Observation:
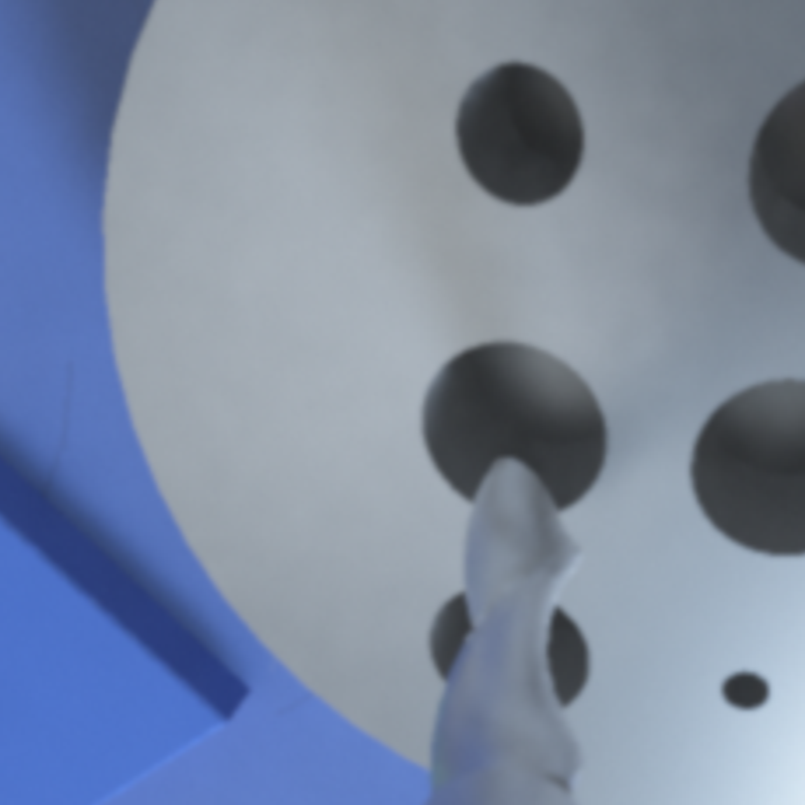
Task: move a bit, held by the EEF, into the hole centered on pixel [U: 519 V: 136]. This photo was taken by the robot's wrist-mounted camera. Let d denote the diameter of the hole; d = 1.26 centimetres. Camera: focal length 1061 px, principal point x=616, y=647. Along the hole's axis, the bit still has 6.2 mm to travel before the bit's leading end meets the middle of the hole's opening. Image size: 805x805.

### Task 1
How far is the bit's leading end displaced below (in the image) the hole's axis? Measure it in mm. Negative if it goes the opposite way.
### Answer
35.8

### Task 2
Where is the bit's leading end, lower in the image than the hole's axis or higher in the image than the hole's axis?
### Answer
Lower

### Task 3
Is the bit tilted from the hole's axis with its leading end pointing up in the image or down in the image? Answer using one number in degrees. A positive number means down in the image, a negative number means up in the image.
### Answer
-1

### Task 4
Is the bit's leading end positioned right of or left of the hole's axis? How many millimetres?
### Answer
0.3 mm right

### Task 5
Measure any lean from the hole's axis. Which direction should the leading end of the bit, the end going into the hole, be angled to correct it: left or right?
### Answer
right
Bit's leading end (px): x=527, y=503
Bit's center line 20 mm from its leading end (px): x=519, y=606
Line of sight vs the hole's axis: 16°
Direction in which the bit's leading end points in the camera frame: [-0.03, -0.60, 0.80]
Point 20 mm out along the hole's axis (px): x=463, y=182
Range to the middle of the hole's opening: 11.2 cm
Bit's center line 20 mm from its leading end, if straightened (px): x=480, y=601
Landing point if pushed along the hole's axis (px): x=538, y=478
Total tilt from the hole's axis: 10°
